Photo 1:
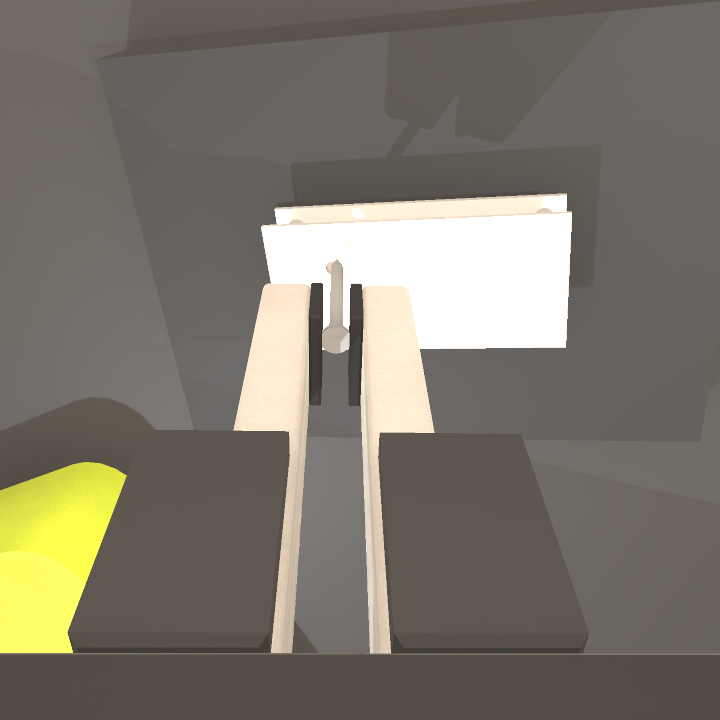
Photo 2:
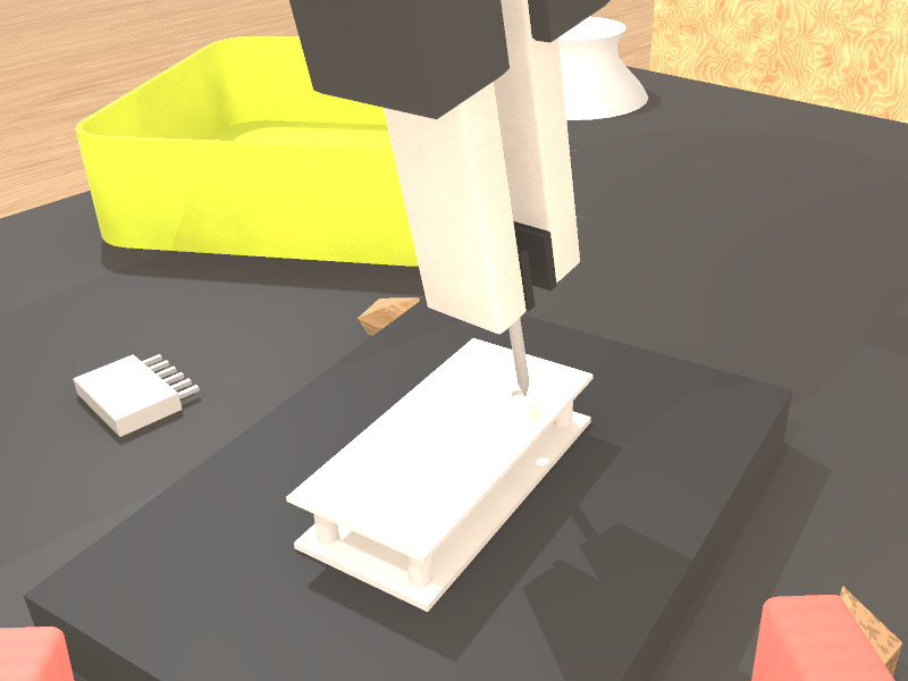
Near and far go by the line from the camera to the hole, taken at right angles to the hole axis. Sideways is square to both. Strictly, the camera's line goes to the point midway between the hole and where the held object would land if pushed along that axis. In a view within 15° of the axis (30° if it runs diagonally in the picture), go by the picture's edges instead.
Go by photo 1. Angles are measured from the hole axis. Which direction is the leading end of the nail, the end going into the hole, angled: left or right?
left
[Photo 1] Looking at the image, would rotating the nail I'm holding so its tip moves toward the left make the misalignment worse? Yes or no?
Yes
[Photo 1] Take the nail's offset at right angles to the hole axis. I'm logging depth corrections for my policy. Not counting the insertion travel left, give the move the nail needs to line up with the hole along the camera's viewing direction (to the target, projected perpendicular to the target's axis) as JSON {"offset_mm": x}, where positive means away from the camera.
{"offset_mm": 3.4}
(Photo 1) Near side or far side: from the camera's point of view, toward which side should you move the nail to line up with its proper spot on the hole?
Far side
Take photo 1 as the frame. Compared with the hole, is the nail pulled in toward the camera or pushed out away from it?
Pulled in
